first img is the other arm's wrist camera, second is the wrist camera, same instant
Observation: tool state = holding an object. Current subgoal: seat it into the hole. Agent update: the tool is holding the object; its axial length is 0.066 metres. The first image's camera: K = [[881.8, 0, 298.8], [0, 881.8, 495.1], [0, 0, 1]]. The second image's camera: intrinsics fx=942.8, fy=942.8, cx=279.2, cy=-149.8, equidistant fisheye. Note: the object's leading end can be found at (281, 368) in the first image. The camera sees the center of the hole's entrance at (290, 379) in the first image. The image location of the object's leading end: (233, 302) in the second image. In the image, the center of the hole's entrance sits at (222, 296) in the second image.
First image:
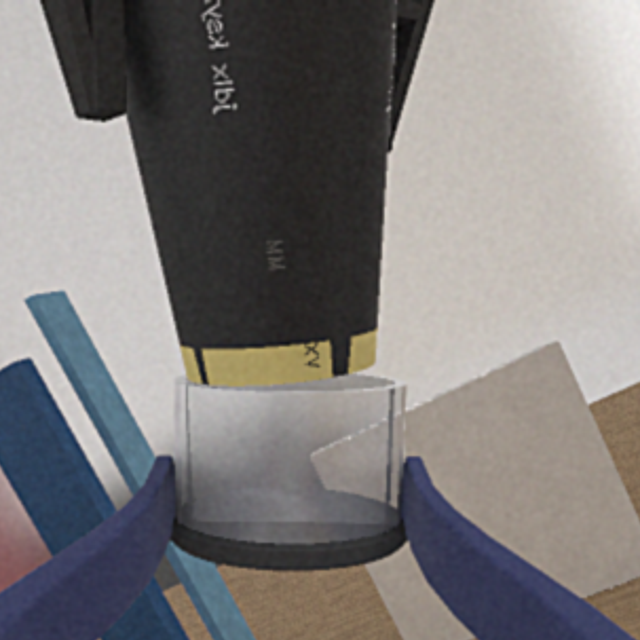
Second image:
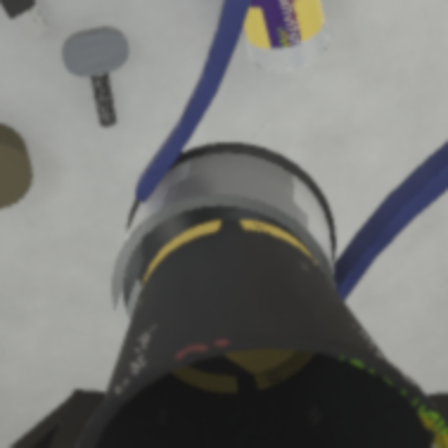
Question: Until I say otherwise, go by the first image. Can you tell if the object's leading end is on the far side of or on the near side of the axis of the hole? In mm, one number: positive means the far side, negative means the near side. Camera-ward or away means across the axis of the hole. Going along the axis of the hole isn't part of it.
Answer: -1
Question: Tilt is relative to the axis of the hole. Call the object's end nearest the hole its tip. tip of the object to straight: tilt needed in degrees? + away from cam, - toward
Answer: -4°
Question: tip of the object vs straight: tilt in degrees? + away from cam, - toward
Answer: +4°
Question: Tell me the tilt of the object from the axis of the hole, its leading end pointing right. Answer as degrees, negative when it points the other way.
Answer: 5
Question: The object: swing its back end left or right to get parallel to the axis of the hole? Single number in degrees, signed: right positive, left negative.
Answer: 5
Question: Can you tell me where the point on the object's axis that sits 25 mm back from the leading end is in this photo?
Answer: (270, 236)
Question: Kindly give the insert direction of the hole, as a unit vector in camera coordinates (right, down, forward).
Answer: [-0.02, 0.98, 0.22]
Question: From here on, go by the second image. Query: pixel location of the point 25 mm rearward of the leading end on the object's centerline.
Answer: (242, 362)
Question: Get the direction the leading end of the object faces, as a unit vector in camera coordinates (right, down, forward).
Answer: [-0.11, 0.01, 0.99]
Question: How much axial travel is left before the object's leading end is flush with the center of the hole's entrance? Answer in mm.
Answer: 2 mm
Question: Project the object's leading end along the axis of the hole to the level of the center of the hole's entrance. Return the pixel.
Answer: (234, 297)
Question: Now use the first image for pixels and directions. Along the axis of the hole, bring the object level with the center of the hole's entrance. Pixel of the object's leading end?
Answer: (281, 380)
